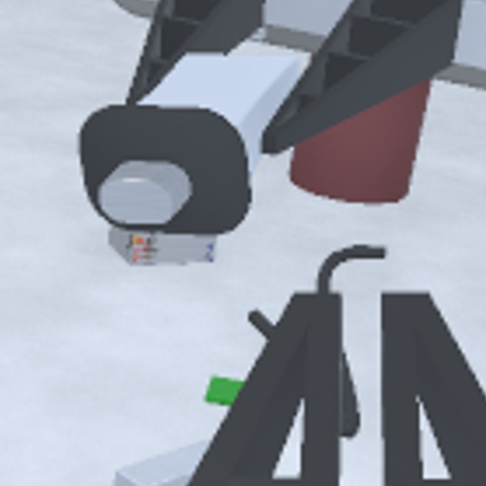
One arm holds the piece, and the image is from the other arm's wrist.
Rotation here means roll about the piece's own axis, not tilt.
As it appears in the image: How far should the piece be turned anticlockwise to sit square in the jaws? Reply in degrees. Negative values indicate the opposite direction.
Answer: -11
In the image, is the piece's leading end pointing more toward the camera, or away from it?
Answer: Toward
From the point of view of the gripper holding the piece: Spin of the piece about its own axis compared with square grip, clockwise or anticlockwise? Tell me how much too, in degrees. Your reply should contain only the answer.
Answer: Clockwise, 11°
